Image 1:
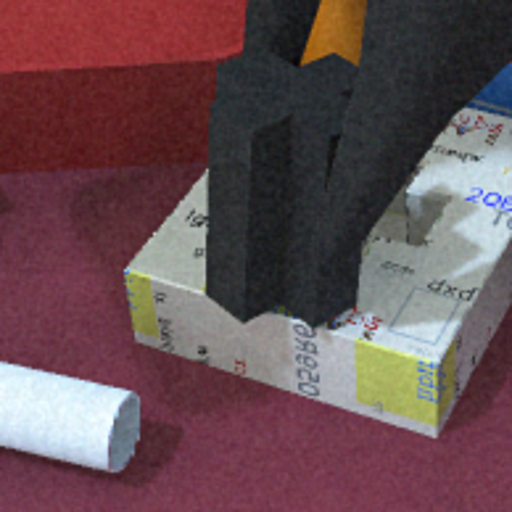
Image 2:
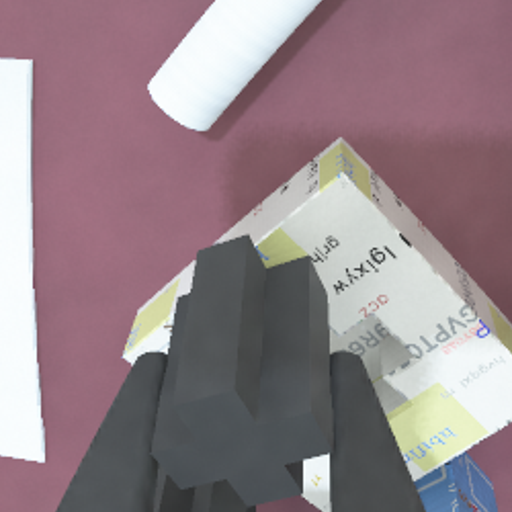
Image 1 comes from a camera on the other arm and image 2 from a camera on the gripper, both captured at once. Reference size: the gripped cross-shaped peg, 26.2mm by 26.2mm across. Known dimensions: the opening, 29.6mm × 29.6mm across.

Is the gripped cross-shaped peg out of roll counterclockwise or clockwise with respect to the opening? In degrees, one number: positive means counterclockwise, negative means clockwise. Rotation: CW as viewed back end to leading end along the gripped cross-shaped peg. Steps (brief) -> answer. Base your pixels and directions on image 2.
Across its leading end, its midline runs from (189, 315) to (318, 275)
Matched to the opening, that would run from (204, 331) to (304, 256)
So it's rolled about 22° clockwise
Answer: -22
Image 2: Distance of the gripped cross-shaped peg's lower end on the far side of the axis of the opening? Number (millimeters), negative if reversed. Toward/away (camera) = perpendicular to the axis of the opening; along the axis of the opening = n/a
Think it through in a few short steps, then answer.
Image 2: leading end at (252, 295), opening at (336, 378)
Image 1: leading end at (282, 278), opening at (357, 200)
Let g be the gap along the axis, d the offset away from image 2's camera, and s the offset to the right in image 2
s ≈ -17.2 mm
In image 2 it looks -15.5 mm out along the axis: 0.62 g + 0.78 d + 0.07 s = -15.5
In image 1 it looks -13.3 mm across the axis (right is positive): 0.95 d - 0.32 s = -13.3
Solving: g = 1.8 mm, d = -19.8 mm
Answer: -19.8
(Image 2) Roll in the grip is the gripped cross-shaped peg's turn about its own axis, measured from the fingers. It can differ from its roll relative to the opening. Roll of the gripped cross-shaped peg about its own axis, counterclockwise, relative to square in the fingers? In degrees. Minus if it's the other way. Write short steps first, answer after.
Across its leading end, its midline runs from (189, 315) to (318, 275)
Square in the fingers, that would run from (182, 297) to (323, 294)
So it's rolled about 20° counterclockwise
Answer: 20
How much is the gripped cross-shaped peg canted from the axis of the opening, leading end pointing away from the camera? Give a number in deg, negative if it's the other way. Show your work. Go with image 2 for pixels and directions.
If it were straight, the gripped cross-shaped peg would be seen about 32° from end-on
It's seen about 39° from end-on
Its back end leans 39 - 32 = 7° farther from the camera, so its leading end points closer to the camera
Answer: -7
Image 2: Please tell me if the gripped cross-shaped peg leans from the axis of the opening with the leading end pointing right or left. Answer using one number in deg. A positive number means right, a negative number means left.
-2
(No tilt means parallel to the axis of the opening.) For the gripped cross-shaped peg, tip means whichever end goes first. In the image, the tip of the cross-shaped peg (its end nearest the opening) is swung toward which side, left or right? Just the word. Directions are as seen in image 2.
left
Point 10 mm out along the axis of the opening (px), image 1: (356, 157)
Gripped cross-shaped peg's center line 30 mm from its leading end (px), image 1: (292, 130)
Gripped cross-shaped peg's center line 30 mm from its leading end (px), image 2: (243, 417)
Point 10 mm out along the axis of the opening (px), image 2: (336, 411)
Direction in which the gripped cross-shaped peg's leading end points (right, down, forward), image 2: [-0.02, -0.70, 0.71]
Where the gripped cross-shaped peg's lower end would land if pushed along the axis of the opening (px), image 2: (253, 290)
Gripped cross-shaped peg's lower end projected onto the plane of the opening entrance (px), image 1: (283, 287)
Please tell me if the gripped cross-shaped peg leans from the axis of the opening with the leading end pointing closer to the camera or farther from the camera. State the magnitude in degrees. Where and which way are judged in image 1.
Closer, 4 degrees
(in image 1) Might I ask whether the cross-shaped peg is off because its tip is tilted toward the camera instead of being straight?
Yes
